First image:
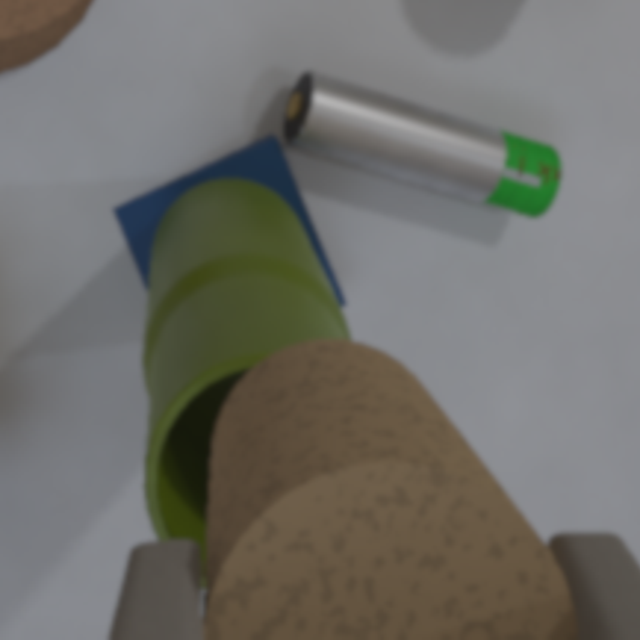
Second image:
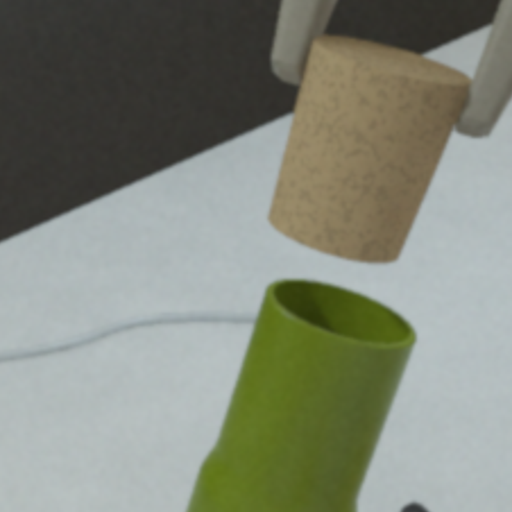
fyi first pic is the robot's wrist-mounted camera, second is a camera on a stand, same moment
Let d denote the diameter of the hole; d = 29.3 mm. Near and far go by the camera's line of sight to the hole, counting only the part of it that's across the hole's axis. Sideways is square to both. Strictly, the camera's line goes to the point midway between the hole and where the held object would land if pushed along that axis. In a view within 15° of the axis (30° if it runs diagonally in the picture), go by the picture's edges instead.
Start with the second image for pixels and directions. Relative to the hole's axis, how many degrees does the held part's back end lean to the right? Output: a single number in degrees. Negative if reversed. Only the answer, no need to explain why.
0
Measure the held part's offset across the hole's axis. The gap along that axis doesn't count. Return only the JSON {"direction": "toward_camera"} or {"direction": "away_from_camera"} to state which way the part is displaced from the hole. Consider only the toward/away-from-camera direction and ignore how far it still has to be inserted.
{"direction": "toward_camera"}
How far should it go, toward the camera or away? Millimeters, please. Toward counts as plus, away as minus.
-10 mm
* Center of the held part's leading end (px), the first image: (330, 458)
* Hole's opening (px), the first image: (269, 481)
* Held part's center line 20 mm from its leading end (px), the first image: (357, 546)
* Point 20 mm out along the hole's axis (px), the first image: (283, 561)
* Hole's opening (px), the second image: (340, 310)
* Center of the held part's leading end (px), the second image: (332, 235)
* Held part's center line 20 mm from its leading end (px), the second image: (363, 143)
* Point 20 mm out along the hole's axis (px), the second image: (370, 224)
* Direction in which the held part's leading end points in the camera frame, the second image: [-0.21, 0.92, 0.33]
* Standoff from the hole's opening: 18 mm
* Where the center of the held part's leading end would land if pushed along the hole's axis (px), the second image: (305, 315)
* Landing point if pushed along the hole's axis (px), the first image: (311, 399)
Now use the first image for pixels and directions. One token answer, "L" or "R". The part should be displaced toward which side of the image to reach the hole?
L
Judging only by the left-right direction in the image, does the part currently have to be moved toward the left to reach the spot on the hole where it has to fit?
Yes
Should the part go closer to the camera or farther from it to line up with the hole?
Farther
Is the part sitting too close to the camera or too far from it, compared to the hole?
Too close
